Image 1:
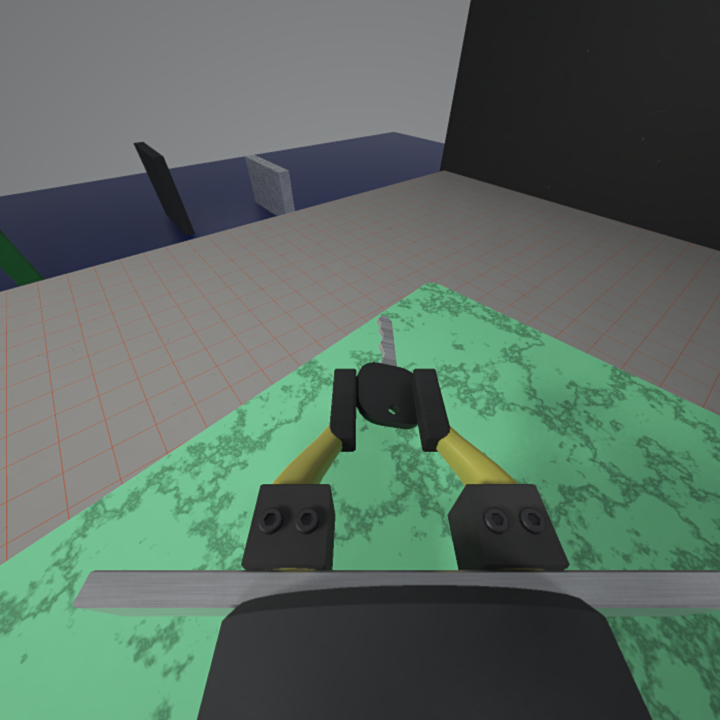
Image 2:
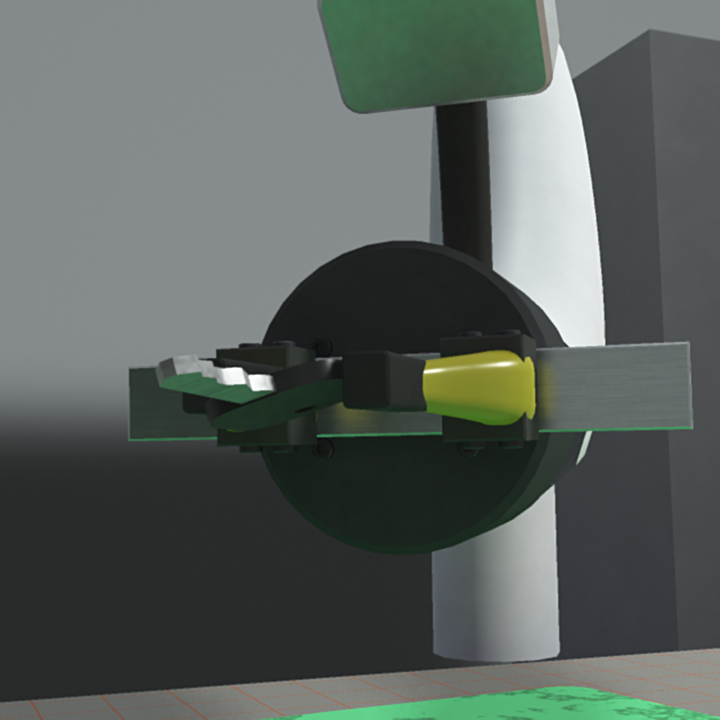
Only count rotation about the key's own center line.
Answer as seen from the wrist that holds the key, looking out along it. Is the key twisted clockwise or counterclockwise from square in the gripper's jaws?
clockwise

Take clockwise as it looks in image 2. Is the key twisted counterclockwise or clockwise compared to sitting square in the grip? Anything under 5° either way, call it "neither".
counterclockwise

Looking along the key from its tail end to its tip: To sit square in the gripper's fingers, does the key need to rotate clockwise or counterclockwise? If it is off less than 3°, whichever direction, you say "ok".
counterclockwise

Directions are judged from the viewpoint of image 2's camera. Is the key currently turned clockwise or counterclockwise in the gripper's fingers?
counterclockwise
